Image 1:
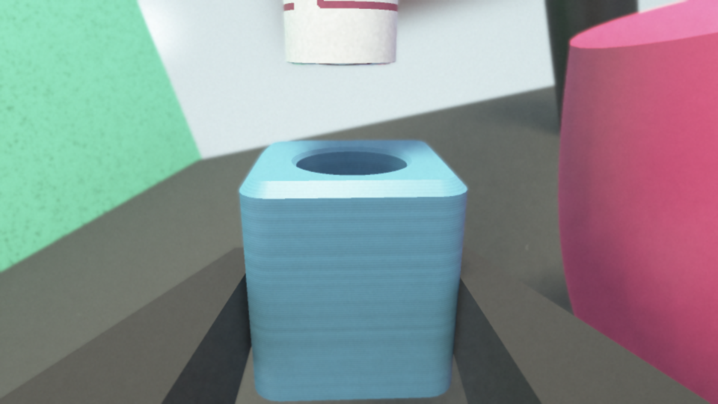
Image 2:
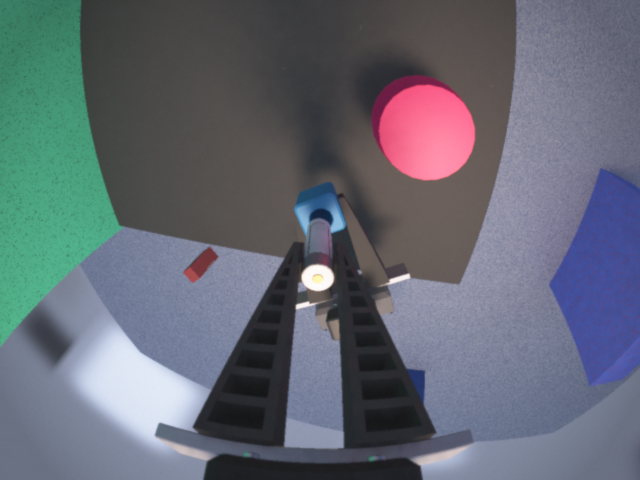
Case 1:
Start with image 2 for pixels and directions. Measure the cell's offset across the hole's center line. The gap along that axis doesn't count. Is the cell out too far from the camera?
Yes
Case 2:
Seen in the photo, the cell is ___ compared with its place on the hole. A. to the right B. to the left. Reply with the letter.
B
